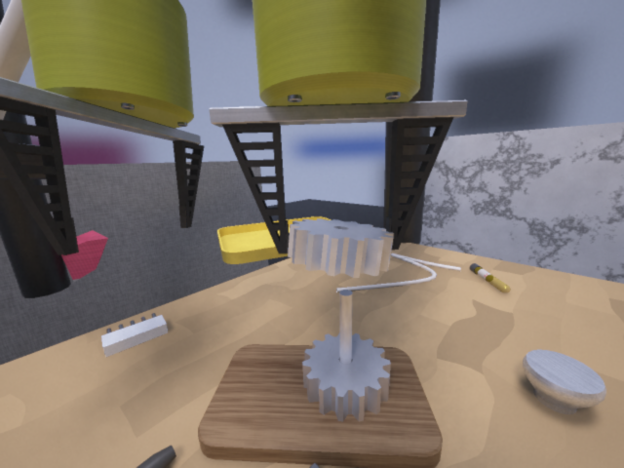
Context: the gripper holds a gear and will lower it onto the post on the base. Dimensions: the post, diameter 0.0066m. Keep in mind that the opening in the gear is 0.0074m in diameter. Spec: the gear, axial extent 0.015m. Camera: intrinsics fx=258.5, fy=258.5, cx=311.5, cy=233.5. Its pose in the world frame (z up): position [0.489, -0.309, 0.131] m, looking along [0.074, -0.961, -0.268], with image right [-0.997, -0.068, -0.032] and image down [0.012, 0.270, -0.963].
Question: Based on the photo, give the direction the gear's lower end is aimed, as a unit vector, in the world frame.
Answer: [0.11, 0.07, -0.99]

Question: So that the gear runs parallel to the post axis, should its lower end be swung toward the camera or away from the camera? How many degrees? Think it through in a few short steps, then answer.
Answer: Lower end at [337, 258]
10 mm back along its center line: [339, 238]
If it were straight, that would be at [337, 238]
The difference has a component of 0.4 px away from the camera
At about 0.61 px/mm, that's 0.4 / 0.61 = 0.7 mm
Its upper end leans asin(0.7 / 10) = 4° that way, so its lower end points toward the camera
Answer: Away, 4°

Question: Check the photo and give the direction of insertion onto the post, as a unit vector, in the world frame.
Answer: [0.00, 0.00, -1.00]

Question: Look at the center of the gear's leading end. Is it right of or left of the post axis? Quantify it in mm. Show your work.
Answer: Lower end at [337, 258], post at [345, 292]
Gap along the axis ≈ 19.8 mm
Pushed straight on, it lands at [337, 295]
Its miss has a component of 8.1 px left
Scale that way ≈ 1.99 px/mm
Offset = 8.1 / 1.99 = 4.1 mm
Answer: Left, 4.1 mm

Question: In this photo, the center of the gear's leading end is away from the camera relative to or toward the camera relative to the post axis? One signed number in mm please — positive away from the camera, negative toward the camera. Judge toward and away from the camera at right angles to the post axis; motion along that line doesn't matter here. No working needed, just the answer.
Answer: -3.2

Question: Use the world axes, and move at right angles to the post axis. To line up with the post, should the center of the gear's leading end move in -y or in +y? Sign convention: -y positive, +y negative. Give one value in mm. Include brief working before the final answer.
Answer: Move right ≈ 4.1 mm, along [-1.00, 0.04, 0.00]
Move away from the camera ≈ 3.2 mm, along [-0.04, -1.00, 0.00]
y: 4.1 × 0.04 + 3.2 × -1.0 = -3.0 mm
Answer: 3.0

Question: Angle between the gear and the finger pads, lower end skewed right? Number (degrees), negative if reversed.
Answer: -7

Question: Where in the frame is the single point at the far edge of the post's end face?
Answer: [345, 289]
